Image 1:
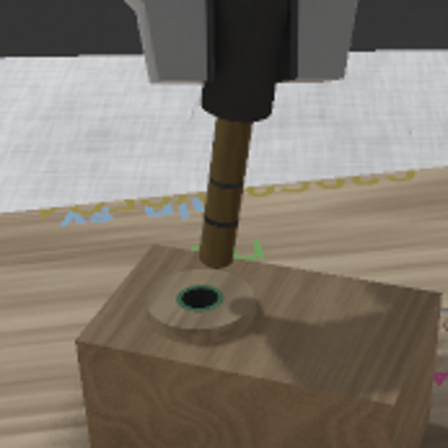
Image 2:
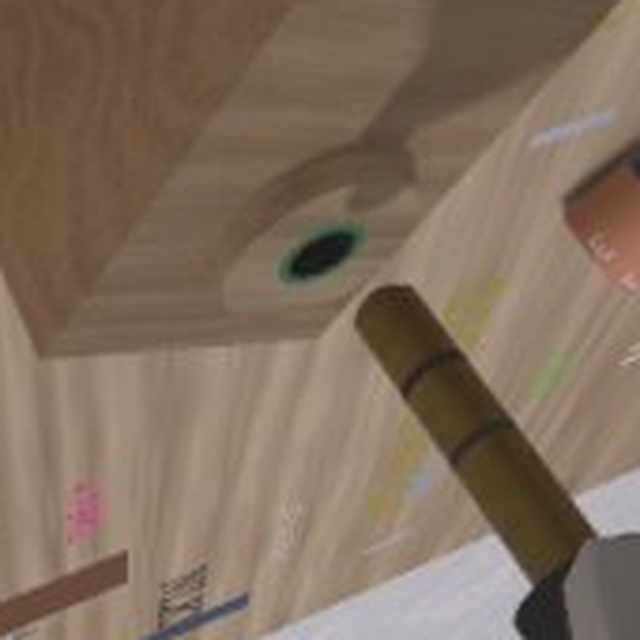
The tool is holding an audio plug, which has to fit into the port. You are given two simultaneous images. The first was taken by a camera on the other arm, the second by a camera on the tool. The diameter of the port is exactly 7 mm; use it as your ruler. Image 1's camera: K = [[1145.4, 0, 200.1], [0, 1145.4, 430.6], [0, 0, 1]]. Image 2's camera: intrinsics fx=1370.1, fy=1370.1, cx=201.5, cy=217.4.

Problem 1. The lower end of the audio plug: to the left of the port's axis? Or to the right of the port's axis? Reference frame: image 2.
Right
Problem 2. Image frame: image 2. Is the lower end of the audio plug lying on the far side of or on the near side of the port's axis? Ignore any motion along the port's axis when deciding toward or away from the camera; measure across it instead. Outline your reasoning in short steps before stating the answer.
Image 2: tip at (380, 302), port at (322, 254)
Image 1: tip at (215, 262), port at (200, 298)
Let g be the gap along the axis, d the offset away from image 2's camera, and s the offset to the right in image 2
s ≈ 2.2 mm
In image 2 it looks 6.2 mm out along the axis: 0.9 g + 0.44 d = 6.2
In image 1 it looks 3.2 mm across the axis (right is positive): -0.88 d + 0.48 s = 3.2
Solving: g = 8.1 mm, d = -2.4 mm
Answer: Near side
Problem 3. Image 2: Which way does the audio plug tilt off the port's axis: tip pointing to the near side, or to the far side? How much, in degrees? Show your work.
If it were straight, the audio plug would be seen about 67° from end-on
It's seen about 59° from end-on
Its rear end leans 67 - 59 = 8° to the near side, so its tip points to the far side
Answer: 8 deg to the far side
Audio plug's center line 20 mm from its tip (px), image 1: (228, 162)
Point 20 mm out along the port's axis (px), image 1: (194, 203)
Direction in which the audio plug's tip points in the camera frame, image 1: [-0.11, 0.77, 0.62]
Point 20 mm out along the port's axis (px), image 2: (430, 435)
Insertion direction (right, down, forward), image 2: [-0.42, -0.76, 0.50]
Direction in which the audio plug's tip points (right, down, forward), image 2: [-0.42, -0.66, 0.62]
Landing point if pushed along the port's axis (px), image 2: (337, 231)
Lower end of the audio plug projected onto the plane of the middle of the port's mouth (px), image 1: (216, 299)
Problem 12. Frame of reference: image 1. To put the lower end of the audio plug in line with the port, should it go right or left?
Left
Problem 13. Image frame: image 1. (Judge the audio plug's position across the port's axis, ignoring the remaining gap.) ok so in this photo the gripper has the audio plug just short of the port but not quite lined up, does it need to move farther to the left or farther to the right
farther to the left
